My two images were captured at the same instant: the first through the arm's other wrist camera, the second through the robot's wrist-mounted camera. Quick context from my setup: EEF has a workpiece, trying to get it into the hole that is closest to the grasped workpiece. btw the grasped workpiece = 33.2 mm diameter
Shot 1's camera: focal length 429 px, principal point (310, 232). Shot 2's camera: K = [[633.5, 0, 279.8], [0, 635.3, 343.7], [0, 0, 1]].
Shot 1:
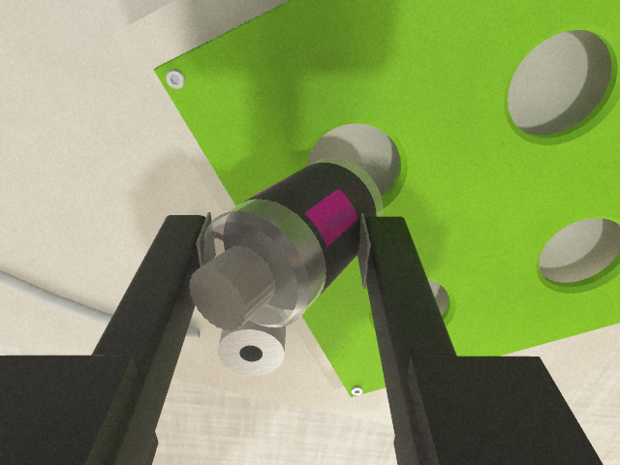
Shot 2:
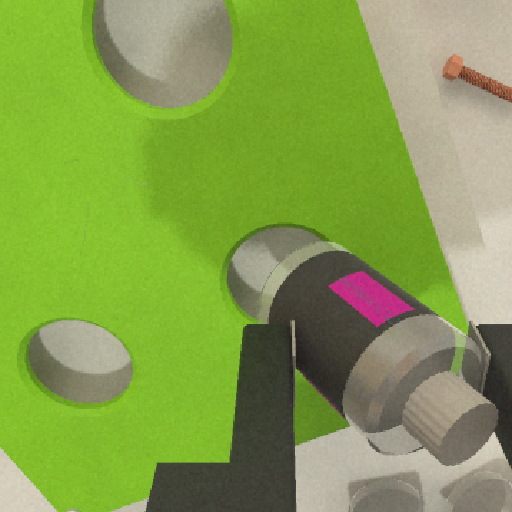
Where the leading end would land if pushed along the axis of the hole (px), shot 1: (337, 183)
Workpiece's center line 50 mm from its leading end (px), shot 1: (256, 269)

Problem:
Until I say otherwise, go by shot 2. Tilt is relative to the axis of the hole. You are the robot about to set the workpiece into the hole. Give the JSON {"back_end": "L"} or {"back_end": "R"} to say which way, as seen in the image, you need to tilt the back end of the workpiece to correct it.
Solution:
{"back_end": "L"}
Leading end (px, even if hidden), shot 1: (340, 202)
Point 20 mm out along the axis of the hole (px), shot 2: (285, 315)

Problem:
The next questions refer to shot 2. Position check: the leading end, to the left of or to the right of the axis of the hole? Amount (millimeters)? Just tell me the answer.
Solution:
Right, 6 mm

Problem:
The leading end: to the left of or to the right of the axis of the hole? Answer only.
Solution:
Right
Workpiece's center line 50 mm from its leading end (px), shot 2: (420, 393)
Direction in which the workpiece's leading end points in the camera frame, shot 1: [0.49, -0.39, 0.78]
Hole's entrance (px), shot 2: (284, 284)
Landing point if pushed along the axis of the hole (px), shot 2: (303, 270)
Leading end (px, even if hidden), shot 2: (305, 293)

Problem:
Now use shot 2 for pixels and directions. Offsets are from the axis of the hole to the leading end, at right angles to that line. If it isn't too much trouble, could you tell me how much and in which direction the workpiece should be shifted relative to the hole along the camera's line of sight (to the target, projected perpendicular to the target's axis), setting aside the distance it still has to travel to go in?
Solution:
4 mm away from the camera

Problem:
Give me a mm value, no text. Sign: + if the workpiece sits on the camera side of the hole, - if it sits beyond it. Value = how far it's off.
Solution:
4

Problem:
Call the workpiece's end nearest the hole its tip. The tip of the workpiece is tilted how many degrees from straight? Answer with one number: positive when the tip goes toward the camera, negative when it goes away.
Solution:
+7°
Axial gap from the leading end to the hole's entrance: 16 mm
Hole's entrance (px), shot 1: (354, 172)
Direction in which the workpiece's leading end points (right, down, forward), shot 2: [-0.50, -0.51, 0.70]
